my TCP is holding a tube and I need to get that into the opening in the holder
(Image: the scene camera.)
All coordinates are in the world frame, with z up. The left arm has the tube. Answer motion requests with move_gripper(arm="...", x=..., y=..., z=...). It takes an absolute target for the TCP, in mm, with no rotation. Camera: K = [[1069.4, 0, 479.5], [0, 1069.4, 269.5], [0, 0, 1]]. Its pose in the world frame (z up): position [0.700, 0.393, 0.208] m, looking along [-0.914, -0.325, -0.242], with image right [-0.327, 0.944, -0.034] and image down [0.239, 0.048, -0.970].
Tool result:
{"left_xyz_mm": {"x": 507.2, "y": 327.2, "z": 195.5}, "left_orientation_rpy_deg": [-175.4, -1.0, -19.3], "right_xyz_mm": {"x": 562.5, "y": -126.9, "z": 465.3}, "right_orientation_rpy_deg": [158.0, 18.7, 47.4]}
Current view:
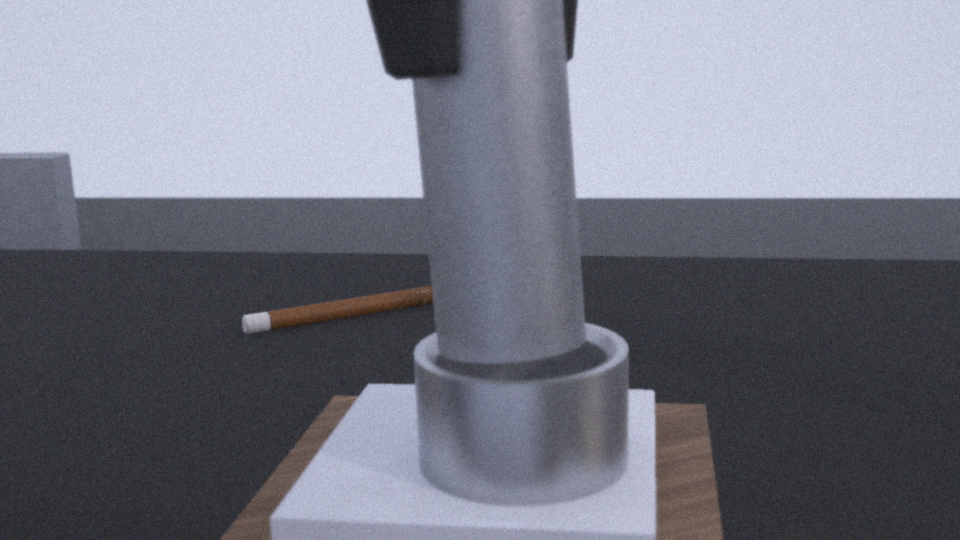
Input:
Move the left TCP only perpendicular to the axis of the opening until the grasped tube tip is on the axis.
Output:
move_gripper(arm="left", x=506.1, y=328.6, z=195.5)

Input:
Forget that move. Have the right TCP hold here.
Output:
move_gripper(arm="right", x=562.5, y=-126.9, z=465.3)
